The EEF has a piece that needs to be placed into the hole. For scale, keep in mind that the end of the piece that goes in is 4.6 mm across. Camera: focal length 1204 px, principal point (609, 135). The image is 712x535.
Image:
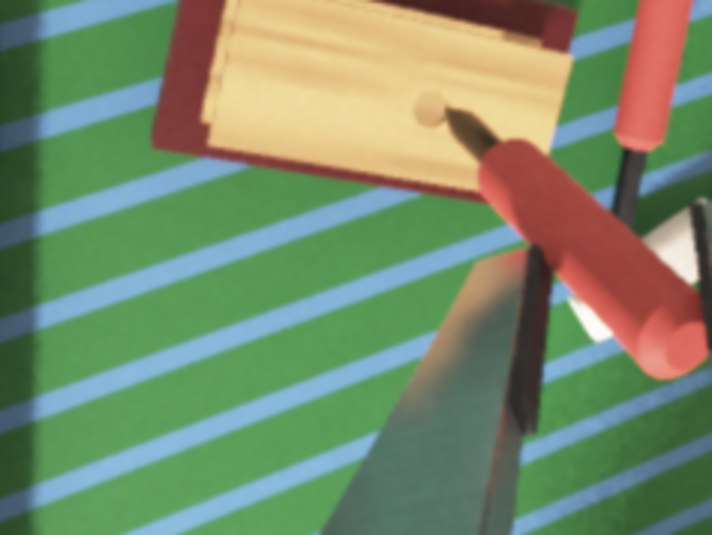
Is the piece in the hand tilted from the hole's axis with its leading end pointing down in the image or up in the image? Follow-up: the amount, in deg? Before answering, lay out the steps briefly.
Leading end at (446, 108)
50 mm back along its center line: (604, 263)
If it were straight, that would be at (560, 206)
The difference has a component of 65.5 px down in the image
At about 8.62 px/mm, that's 65.5 / 8.62 = 7.6 mm
Its rear end leans asin(7.6 / 50) = 9° that way, so its leading end points up in the image
Final answer: up, 9°

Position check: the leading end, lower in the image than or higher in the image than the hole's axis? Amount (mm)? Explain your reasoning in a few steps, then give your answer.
Leading end at (446, 108), hole at (431, 109)
Gap along the axis ≈ 6.2 mm
Pushed straight in, it lands at (436, 99)
Its miss has a component of 9.6 px up in the image
Scale that way ≈ 6.5 px/mm
Offset = 9.6 / 6.5 = 1.5 mm
Final answer: higher, 1.5 mm

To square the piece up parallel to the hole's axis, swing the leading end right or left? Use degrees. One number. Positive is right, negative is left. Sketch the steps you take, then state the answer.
Leading end at (446, 108)
50 mm back along its center line: (604, 263)
If it were straight, that would be at (560, 206)
The difference has a component of 46.4 px right
At about 8.6 px/mm, that's 46.4 / 8.6 = 5.4 mm
Its rear end leans asin(5.4 / 50) = 6° that way, so its leading end points left
Final answer: 6
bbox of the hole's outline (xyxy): [413, 91, 450, 127]
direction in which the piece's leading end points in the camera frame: [-0.46, -0.36, 0.81]
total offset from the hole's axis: 1.7 mm
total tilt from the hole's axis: 11°
